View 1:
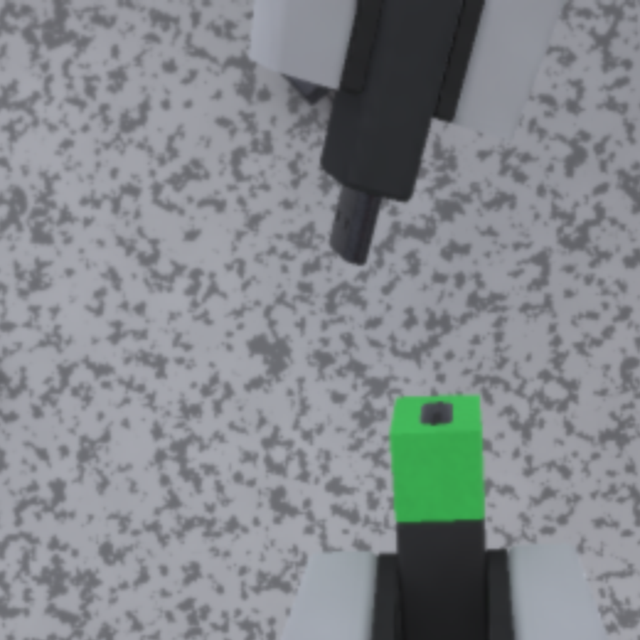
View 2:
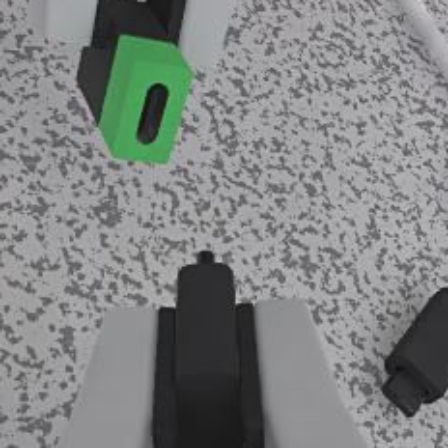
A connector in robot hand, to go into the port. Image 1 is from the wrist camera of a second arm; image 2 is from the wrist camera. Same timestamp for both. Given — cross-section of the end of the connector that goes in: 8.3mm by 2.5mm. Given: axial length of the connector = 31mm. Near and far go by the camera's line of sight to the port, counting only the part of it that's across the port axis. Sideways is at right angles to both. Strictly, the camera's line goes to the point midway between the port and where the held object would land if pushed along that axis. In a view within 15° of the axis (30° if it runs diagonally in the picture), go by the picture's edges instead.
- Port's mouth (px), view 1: (436, 413)
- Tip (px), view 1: (346, 255)
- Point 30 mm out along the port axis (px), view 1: (419, 54)
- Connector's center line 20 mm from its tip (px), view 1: (397, 45)
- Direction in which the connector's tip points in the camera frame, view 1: [-0.28, 0.88, 0.38]
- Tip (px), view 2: (207, 276)
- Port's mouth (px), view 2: (152, 114)
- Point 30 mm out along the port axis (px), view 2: (224, 240)
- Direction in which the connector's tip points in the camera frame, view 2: [-0.05, -0.55, 0.83]
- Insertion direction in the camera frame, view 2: [-0.34, -0.61, 0.71]
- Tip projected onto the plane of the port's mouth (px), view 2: (181, 226)
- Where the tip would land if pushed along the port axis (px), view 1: (355, 377)

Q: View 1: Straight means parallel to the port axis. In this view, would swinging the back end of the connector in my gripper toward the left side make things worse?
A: No

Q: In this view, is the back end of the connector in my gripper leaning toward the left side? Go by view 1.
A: No

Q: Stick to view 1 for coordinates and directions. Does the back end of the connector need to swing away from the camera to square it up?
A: Yes

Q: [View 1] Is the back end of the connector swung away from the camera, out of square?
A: No

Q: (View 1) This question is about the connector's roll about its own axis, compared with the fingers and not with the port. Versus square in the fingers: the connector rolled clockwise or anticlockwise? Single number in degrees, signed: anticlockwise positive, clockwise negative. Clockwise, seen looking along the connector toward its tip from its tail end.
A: 0

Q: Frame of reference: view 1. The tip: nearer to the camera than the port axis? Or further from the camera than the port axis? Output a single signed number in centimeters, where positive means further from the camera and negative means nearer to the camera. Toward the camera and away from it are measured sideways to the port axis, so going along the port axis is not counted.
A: +1.69

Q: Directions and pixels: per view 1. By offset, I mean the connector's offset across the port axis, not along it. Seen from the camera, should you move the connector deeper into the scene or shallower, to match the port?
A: Shallower

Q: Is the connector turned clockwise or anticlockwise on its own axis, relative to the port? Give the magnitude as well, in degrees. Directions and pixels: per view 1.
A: Anticlockwise, 19°
